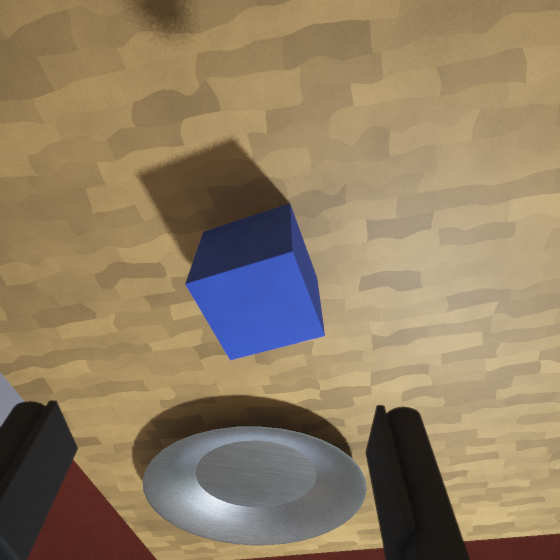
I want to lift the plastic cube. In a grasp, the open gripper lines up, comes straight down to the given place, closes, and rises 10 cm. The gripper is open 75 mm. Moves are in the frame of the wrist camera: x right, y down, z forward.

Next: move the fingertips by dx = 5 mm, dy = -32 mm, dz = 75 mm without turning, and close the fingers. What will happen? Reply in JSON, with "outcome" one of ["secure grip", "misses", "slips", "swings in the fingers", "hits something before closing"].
{"outcome": "secure grip"}
